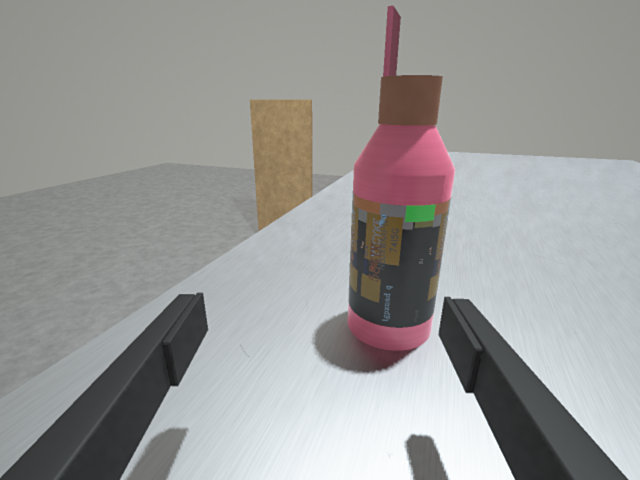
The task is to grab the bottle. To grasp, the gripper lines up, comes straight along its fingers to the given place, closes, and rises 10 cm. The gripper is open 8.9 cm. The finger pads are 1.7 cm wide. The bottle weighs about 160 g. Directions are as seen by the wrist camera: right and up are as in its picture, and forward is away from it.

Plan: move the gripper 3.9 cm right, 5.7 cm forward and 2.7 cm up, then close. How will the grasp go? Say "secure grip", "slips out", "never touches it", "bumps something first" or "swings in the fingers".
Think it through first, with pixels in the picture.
Open fingertips: [311, 241] and [475, 243]
Their height above the table: 5.5 cm
Way in: clear.
The fingers overlap it by 2.2 cm from their tips.
Width at the pads: 4.8 cm
Once gripped, the pads press on it about 10° from head-on.
Weight: about 160 g
Center of mass: [396, 234]
The pads can hold that.
Answer: secure grip

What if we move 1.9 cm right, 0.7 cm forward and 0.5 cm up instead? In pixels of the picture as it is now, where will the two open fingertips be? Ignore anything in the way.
[259, 294] and [482, 297]

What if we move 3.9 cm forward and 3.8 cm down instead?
[232, 372] and [412, 376]

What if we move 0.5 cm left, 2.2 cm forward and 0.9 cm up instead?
[212, 280] and [412, 284]

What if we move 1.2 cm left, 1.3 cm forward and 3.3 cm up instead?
[186, 226] and [399, 228]
